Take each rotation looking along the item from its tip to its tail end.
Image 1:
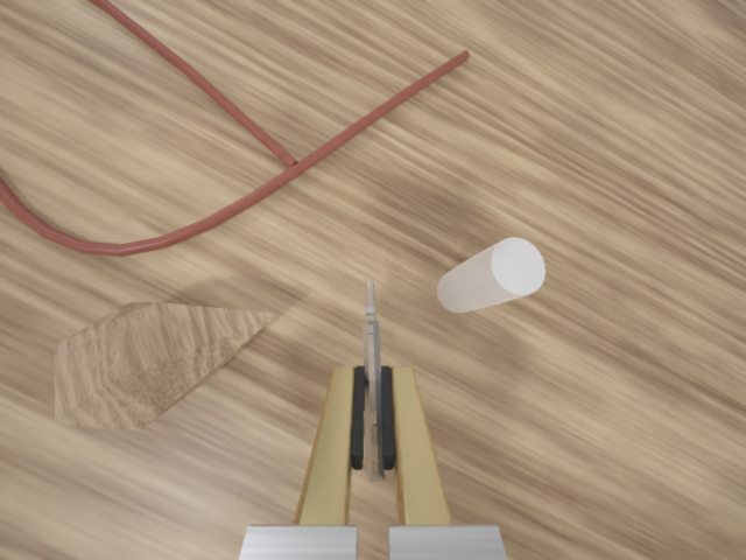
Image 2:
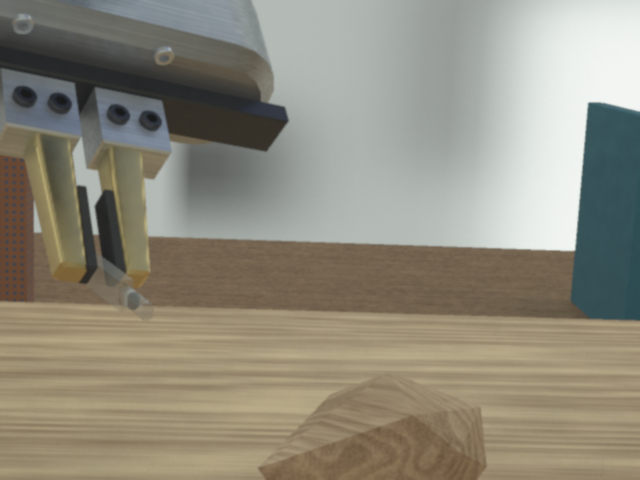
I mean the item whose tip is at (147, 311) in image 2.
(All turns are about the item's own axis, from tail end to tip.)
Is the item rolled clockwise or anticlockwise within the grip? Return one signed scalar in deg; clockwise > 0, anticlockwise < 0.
-13

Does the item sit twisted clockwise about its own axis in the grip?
No
